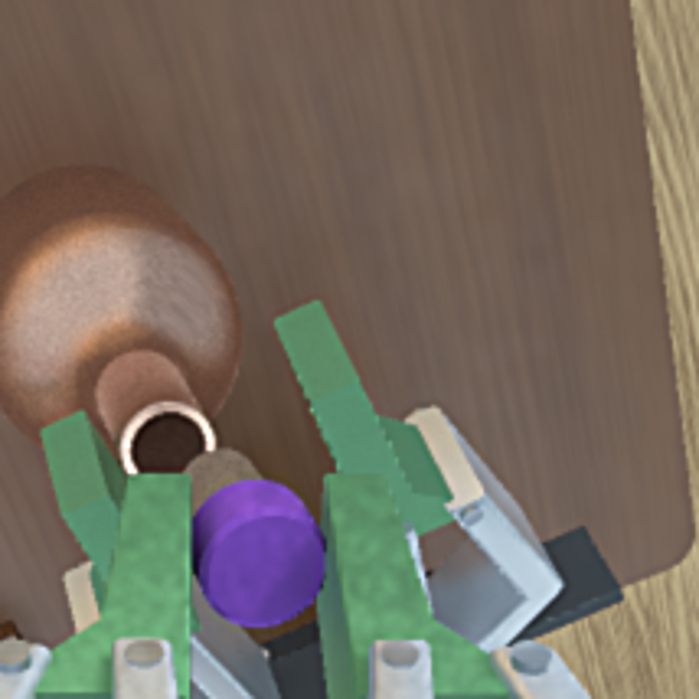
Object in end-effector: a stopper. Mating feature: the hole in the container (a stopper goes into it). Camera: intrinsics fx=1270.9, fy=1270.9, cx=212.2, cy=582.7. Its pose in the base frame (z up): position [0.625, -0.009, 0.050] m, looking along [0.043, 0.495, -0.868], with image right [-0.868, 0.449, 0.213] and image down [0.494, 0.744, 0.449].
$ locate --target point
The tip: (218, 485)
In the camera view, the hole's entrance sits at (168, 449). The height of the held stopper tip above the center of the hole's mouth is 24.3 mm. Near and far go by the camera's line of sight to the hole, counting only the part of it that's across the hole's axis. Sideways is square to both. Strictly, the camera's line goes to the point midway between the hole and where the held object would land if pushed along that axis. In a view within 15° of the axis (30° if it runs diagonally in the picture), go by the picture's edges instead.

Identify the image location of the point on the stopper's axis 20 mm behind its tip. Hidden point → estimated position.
(247, 537)

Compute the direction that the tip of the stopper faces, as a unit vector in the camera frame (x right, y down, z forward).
[-0.21, -0.45, 0.87]

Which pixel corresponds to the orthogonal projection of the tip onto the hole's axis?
(195, 502)

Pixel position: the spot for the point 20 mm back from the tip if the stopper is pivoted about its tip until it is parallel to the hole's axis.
(247, 537)

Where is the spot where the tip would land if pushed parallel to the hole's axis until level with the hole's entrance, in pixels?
(189, 433)

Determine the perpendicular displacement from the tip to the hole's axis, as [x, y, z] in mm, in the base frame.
[4.6, 0.6, 0.0]

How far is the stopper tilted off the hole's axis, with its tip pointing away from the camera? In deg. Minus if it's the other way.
0

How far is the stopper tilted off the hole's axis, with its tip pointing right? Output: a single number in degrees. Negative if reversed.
0

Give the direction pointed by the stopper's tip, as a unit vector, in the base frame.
[0.00, 0.00, -1.00]
